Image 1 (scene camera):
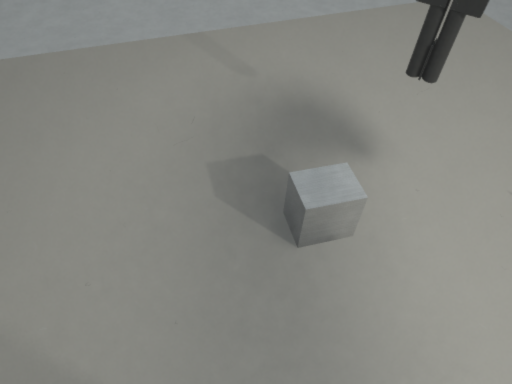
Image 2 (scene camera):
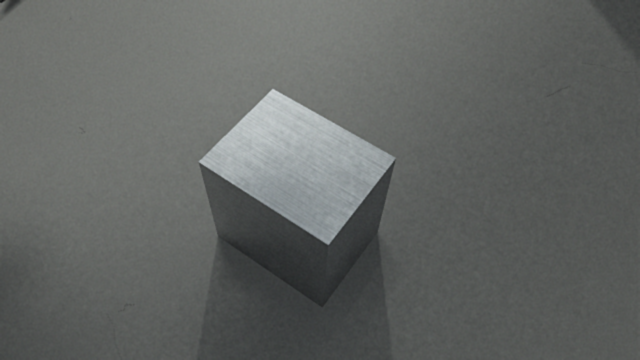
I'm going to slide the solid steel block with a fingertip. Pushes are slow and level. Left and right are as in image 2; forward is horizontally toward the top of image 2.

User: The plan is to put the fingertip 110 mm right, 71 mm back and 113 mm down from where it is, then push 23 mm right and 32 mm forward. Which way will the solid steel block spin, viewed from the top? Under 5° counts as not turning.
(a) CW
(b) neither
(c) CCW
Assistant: c
